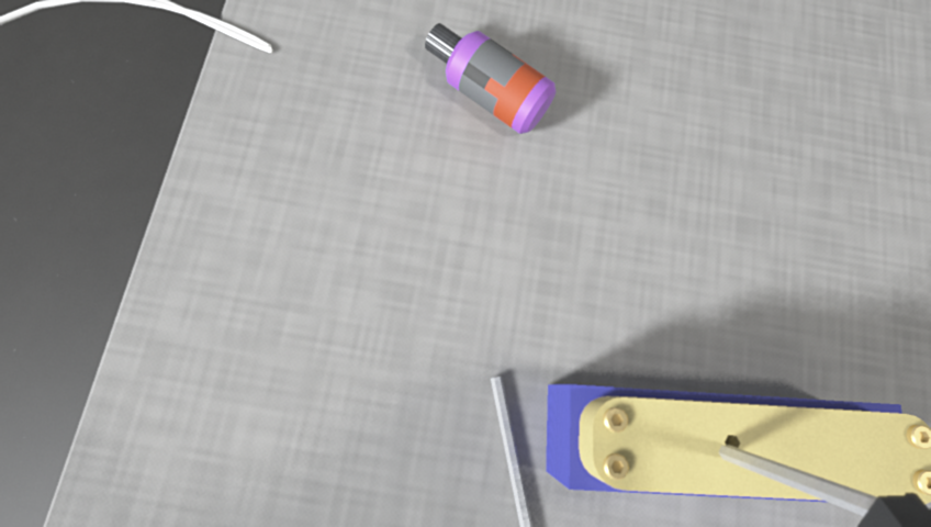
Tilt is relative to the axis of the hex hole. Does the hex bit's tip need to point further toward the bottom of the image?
Yes
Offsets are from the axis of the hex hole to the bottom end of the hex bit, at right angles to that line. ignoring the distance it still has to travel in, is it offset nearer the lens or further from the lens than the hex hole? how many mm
nearer the lens, 2.4 mm
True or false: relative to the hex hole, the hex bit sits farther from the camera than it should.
False
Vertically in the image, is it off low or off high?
Low
